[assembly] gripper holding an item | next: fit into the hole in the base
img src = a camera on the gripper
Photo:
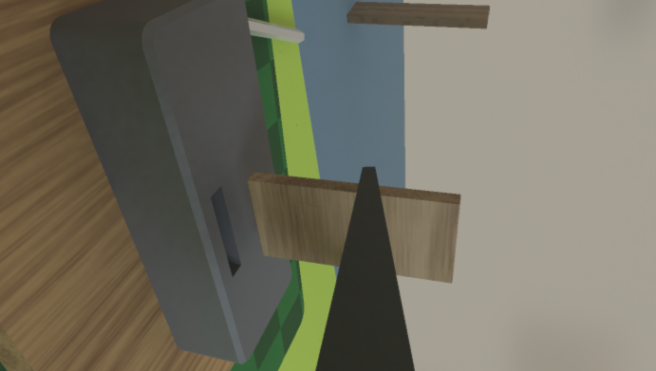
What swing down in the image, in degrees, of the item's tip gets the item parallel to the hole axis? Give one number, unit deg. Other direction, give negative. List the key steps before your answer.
Tip at (258, 215)
50 mm back along its center line: (398, 233)
If it were straight, that would be at (397, 236)
The difference has a component of 3.1 px up in the image
At about 3.05 px/mm, that's 3.1 / 3.05 = 1.0 mm
Its tail end leans asin(1.0 / 50) = 1° that way, so its tip points down in the image
Answer: -1
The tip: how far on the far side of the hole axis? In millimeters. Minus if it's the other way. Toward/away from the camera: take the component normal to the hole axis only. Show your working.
Tip at (258, 215), hole at (227, 233)
Gap along the axis ≈ 6.1 mm
Pushed straight in, it lands at (242, 213)
Its miss has a component of 11.6 px away from the camera
Scale that way ≈ 1.39 px/mm
Offset = 11.6 / 1.39 = 8.3 mm
Answer: 8.3
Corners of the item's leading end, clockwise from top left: (253, 171), (268, 246), (263, 255), (246, 180)
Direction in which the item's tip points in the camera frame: [-0.97, -0.10, 0.22]
